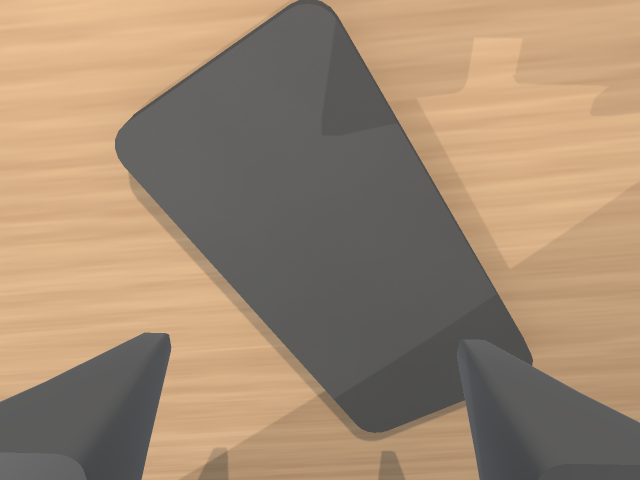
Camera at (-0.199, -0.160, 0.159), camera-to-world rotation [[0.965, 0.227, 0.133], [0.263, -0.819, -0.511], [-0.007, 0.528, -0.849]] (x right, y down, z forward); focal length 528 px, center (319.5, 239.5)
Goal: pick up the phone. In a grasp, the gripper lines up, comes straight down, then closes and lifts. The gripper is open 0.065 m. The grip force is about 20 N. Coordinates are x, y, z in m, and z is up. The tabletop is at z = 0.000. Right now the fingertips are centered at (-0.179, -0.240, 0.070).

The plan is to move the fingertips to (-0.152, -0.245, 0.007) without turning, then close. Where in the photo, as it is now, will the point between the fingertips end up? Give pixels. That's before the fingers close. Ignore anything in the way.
(390, 242)

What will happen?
A finger hits the phone on the way in.
